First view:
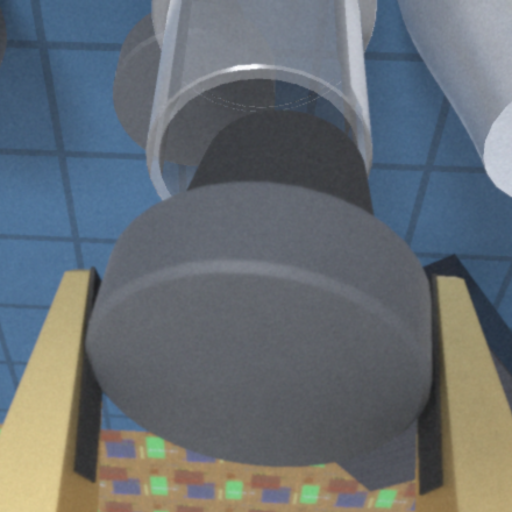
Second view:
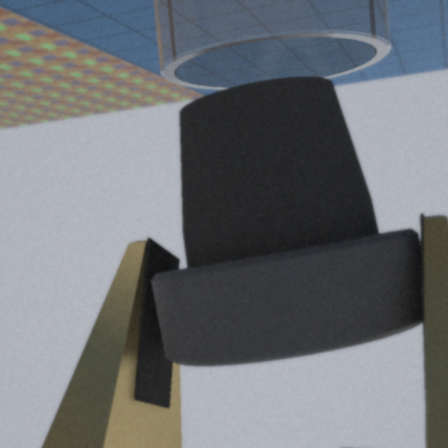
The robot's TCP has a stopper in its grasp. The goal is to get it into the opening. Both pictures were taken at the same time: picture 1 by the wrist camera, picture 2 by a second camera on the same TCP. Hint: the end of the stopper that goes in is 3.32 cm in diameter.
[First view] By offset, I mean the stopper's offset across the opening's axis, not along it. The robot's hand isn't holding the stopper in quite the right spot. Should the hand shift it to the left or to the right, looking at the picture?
It should shift it to the left.
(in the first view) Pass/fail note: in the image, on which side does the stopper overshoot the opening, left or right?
Right
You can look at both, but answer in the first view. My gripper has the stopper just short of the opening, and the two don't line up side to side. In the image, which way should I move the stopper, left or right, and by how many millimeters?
Left, 4.3 mm
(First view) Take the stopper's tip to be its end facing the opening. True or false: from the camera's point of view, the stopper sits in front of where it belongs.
True
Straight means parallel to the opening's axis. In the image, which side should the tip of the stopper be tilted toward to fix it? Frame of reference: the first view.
Left
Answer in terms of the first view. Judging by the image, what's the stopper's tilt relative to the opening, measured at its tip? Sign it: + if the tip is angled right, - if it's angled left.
6°
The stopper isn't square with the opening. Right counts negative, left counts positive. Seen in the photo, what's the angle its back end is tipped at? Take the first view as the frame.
6°
